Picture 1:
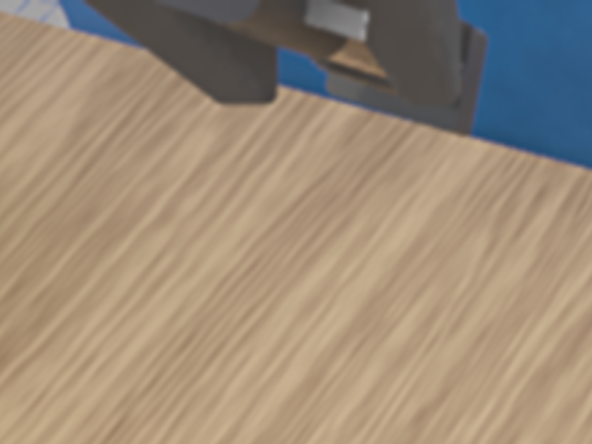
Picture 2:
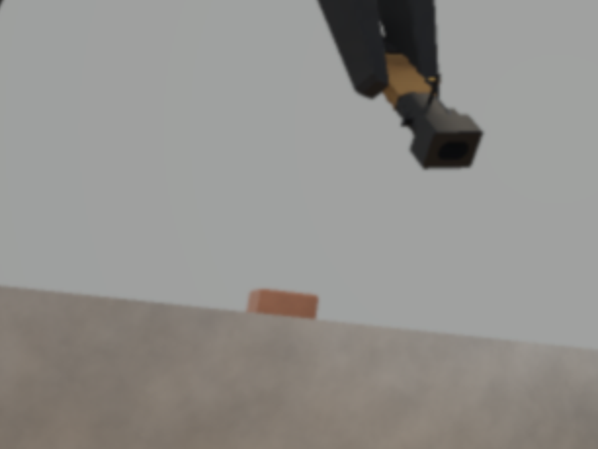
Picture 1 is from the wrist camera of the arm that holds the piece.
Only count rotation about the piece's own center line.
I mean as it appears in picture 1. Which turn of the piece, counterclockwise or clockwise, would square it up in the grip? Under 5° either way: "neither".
counterclockwise

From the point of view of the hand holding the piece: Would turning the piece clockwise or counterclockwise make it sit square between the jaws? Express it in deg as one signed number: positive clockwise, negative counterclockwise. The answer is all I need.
-16.6
